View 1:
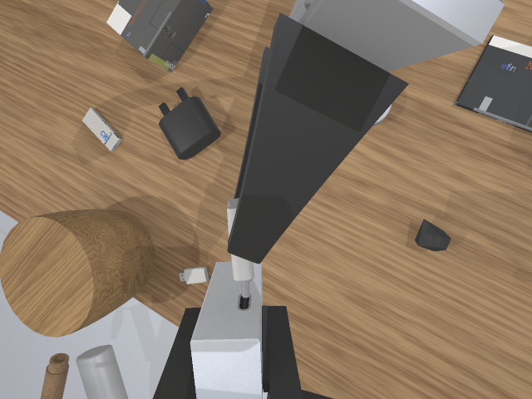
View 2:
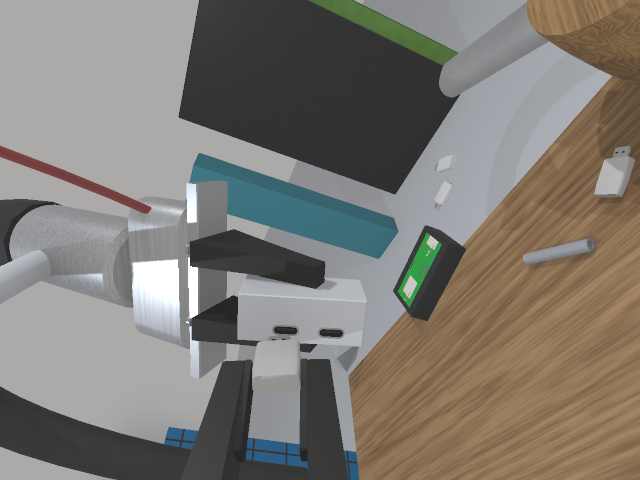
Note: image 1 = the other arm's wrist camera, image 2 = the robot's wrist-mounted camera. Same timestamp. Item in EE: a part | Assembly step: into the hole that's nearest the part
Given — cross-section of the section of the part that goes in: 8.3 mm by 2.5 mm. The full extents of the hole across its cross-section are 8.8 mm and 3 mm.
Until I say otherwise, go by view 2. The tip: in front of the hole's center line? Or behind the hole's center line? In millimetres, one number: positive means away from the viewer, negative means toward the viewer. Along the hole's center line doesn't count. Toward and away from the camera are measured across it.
1.0

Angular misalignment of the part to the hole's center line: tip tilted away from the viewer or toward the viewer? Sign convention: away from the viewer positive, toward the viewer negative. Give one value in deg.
3

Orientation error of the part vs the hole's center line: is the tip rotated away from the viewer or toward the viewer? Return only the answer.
away

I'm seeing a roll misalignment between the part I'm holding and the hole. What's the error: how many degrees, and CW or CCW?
5° CCW

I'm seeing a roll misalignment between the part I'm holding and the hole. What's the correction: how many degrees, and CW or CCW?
5° CW
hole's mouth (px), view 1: x=244, y=301
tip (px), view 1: x=246, y=291
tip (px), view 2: x=279, y=338
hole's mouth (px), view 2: x=285, y=330
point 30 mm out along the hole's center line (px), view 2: x=278, y=378
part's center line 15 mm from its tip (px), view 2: x=277, y=359
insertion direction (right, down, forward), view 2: [-0.01, -0.26, 0.97]
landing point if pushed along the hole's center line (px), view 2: x=280, y=332
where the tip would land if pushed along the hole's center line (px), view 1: x=246, y=304

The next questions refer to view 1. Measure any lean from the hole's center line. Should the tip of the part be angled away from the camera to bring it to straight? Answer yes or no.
yes
